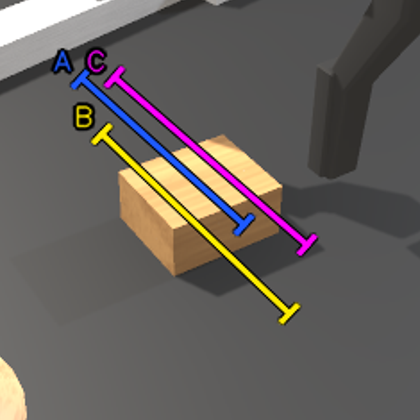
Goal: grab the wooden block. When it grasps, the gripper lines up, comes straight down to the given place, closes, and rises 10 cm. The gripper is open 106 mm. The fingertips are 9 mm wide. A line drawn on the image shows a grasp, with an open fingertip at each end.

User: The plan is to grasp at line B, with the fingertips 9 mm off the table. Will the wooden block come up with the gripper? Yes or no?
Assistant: Yes
